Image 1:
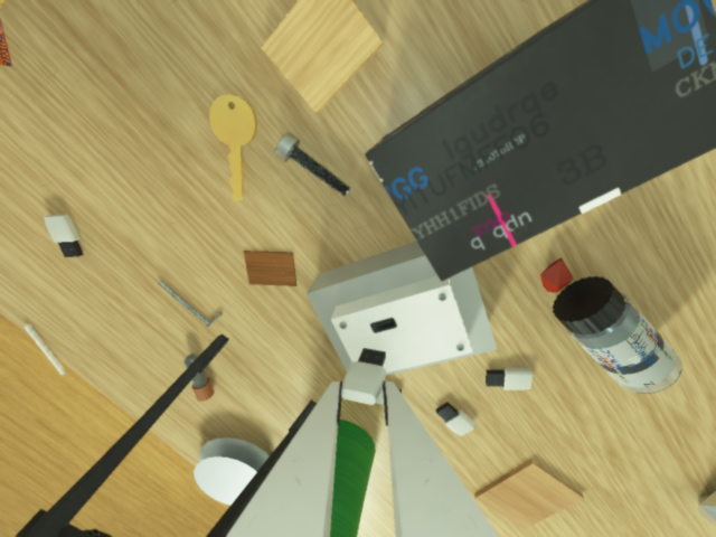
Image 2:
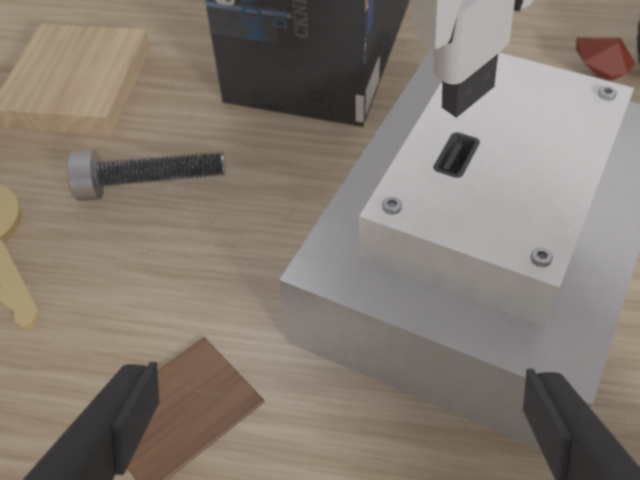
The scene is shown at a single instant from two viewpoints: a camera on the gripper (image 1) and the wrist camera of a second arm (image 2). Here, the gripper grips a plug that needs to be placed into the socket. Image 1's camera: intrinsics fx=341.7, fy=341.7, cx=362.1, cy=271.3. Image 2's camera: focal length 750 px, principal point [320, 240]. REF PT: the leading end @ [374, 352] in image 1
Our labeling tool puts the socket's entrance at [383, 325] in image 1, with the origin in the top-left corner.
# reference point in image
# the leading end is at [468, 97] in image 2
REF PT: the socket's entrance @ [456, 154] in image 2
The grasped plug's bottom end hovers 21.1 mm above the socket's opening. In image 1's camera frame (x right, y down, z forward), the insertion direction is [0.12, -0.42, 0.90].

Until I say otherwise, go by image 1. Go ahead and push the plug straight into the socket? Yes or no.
No. Swing the plug's back end 9° right and 3° towards the camera, pivoting on its leading end. Roll it 22° counterclockwise, as seen from its back end. Move the plug 2.9 mm right and 3.2 mm towards the camera. Then slide it straight in.
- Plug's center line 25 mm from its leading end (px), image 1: [361, 388]
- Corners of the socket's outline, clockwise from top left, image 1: [371, 324], [392, 318], [395, 326], [374, 331]
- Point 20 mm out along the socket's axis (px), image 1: [381, 347]
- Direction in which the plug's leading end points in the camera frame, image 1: [0.27, -0.44, 0.85]
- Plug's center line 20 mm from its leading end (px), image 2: [473, 26]
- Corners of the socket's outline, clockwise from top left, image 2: [455, 134], [476, 140], [458, 175], [436, 168]
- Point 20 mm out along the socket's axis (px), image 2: [467, 88]
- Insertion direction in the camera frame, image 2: [0.03, 0.63, 0.78]
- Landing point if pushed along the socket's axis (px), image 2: [457, 167]
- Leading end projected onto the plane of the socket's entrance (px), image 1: [377, 329]

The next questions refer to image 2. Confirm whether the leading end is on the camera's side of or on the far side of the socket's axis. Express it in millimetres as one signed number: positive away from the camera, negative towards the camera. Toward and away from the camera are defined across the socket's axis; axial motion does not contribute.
-4.3

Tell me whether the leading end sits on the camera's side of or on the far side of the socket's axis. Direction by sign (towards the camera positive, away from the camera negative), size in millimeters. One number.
4.3
